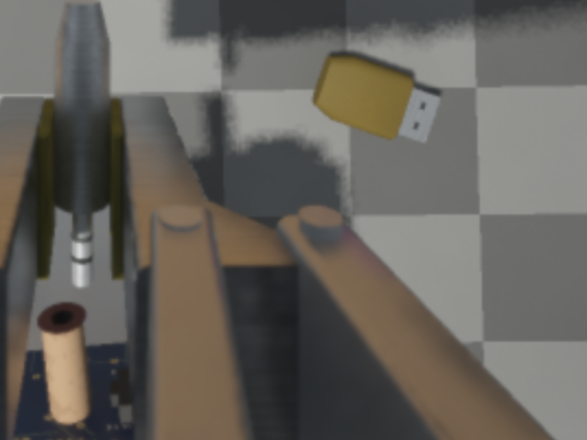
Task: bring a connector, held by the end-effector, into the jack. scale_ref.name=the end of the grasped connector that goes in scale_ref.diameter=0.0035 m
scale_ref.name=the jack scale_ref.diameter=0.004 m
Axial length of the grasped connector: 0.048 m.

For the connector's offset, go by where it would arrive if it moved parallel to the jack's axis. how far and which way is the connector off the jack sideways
4.0 mm right

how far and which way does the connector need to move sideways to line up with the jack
4.0 mm left

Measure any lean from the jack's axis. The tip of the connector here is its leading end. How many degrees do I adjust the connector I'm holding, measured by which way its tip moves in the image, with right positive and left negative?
6°

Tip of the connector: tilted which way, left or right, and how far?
6° to the left
